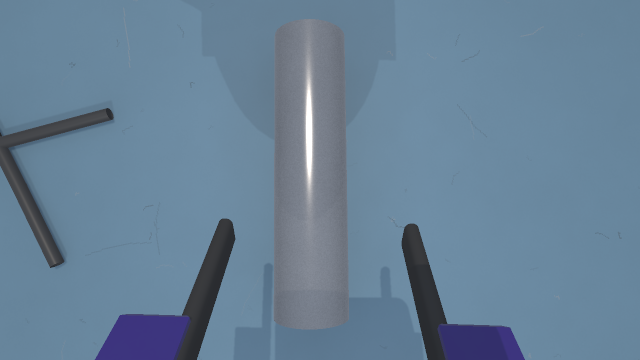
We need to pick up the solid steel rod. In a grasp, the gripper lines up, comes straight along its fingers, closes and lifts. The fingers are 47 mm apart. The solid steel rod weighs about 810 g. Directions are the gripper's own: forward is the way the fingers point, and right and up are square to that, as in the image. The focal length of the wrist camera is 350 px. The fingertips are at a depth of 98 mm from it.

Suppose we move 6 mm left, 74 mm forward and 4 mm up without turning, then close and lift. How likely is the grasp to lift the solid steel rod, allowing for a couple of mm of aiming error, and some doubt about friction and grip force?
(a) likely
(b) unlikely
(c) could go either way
c

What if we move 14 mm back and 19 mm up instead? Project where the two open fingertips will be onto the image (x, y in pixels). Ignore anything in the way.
(207, 205) and (423, 211)

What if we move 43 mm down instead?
(250, 320) and (384, 324)

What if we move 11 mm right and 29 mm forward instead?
(284, 173) and (418, 177)

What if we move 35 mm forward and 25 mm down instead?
(262, 214) and (378, 217)

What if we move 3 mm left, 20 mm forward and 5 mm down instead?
(241, 200) and (381, 203)

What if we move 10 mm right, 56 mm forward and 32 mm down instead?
(293, 198) and (394, 201)

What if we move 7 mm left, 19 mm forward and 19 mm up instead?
(219, 138) and (378, 142)
